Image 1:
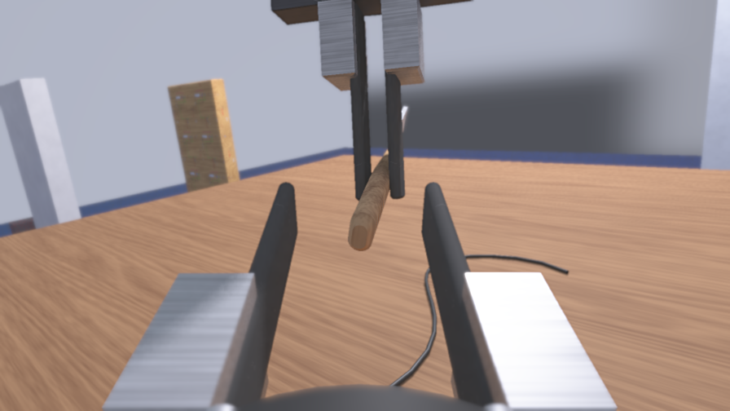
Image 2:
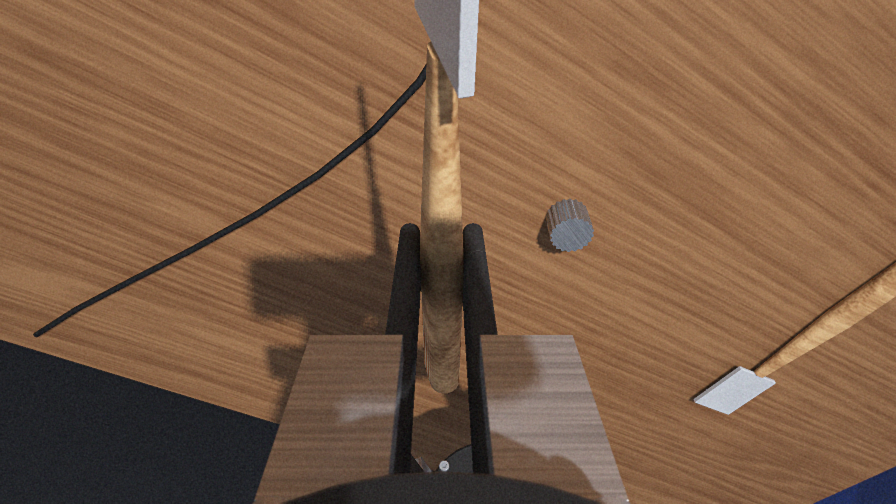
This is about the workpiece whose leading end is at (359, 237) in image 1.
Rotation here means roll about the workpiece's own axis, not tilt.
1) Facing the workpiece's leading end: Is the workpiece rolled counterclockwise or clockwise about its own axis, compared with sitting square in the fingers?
clockwise
